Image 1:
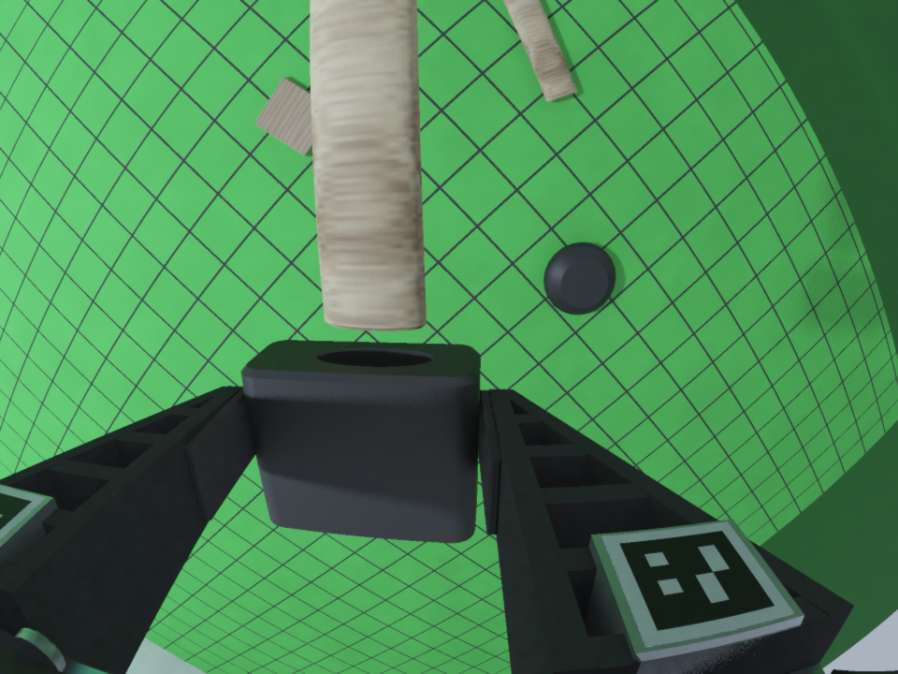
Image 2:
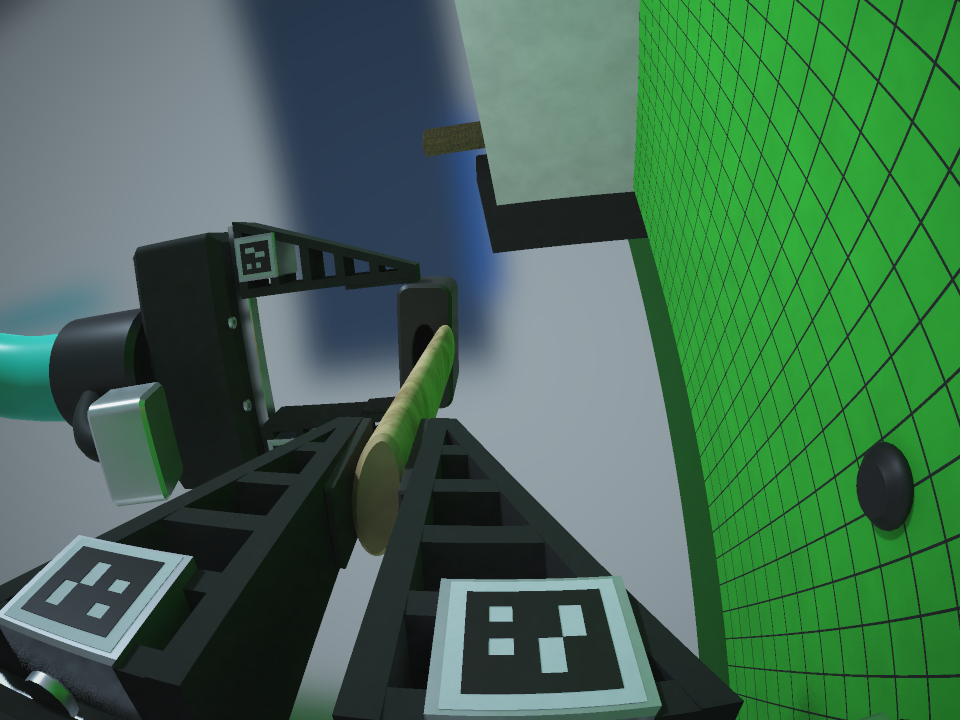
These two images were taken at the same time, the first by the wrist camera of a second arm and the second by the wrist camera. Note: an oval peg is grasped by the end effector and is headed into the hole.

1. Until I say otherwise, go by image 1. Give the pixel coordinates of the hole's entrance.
(373,356)

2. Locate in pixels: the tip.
(374,325)

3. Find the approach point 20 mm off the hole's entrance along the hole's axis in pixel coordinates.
(368,255)

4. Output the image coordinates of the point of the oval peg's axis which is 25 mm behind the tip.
(367,203)

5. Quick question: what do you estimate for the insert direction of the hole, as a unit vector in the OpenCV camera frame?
[0.00, 0.95, 0.32]

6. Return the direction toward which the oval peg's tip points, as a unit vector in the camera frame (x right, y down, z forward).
[0.02, 0.95, 0.32]

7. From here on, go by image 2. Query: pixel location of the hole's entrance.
(425,355)

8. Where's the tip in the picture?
(442,355)

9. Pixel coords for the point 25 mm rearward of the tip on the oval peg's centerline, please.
(434,371)

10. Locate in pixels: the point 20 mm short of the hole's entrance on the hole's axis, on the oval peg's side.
(418,368)

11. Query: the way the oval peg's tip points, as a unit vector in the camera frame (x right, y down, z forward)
[0.02, -0.21, 0.98]

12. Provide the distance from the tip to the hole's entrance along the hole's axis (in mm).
4.3

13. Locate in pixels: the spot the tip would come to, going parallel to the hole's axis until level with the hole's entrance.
(443,352)

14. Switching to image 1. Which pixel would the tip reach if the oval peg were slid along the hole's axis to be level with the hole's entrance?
(375,345)

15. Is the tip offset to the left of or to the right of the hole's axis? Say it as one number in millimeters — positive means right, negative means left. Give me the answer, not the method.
0.5

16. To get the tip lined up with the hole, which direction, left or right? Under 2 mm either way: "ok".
ok

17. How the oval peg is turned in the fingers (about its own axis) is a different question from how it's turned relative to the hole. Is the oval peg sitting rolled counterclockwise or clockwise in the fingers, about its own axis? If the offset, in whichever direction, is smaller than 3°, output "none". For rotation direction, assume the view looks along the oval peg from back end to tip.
clockwise

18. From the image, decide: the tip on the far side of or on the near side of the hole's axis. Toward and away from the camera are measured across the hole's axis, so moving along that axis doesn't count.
far side

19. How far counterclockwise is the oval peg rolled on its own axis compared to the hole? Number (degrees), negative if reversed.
-9

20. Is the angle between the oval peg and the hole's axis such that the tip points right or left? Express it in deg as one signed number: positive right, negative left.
1

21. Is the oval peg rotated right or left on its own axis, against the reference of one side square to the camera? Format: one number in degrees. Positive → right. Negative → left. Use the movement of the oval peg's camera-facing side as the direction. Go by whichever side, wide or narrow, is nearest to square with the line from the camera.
-23

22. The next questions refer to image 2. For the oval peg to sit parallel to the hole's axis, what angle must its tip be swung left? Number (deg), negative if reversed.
0

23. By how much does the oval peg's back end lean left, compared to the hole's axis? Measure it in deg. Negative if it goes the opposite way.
0
